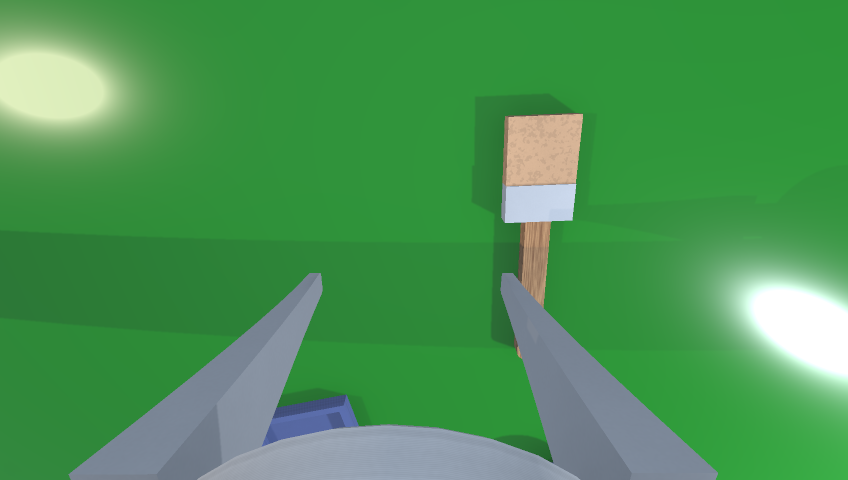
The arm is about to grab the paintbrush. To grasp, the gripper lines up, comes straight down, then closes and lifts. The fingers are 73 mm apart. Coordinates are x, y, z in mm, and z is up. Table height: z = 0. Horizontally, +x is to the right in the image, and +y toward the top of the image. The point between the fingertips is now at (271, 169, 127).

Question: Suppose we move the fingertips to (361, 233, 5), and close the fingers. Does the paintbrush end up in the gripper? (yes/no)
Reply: no

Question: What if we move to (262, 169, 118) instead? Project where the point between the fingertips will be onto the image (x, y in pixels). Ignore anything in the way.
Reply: (392, 271)

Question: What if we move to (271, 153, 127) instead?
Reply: (412, 314)
